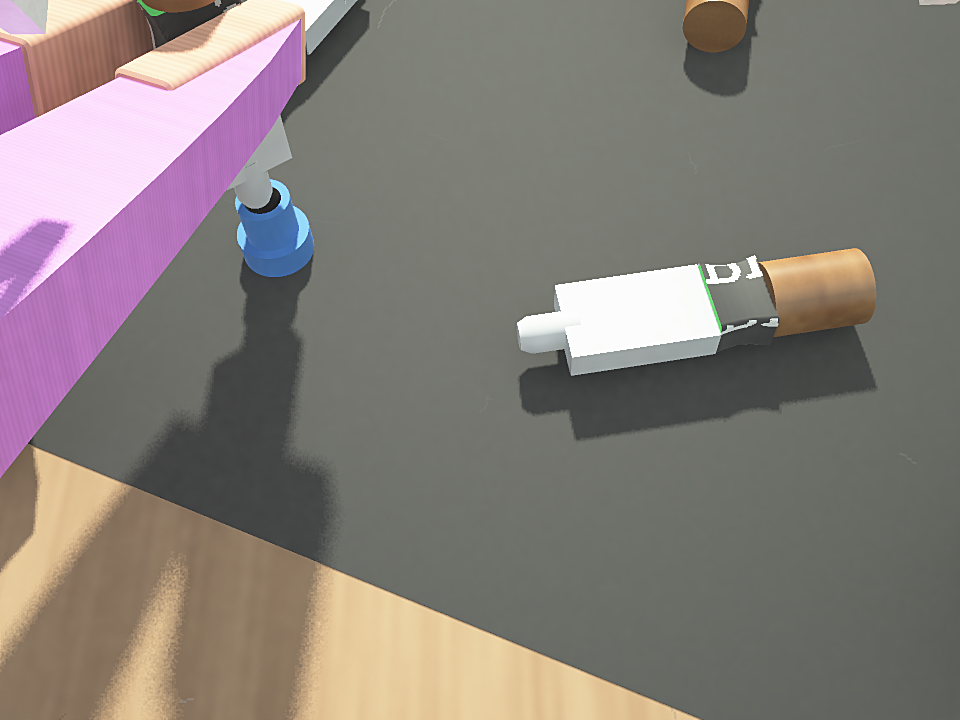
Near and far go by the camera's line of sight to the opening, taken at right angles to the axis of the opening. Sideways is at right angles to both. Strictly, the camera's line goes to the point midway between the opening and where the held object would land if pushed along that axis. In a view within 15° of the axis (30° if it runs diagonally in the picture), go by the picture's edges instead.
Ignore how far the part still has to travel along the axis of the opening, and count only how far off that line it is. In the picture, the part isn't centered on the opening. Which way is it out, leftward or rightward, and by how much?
Leftward, 1 mm
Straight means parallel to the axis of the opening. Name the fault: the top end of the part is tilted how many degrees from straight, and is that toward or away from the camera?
3.7 degrees away from the camera
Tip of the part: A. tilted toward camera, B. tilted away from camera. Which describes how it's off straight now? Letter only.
A
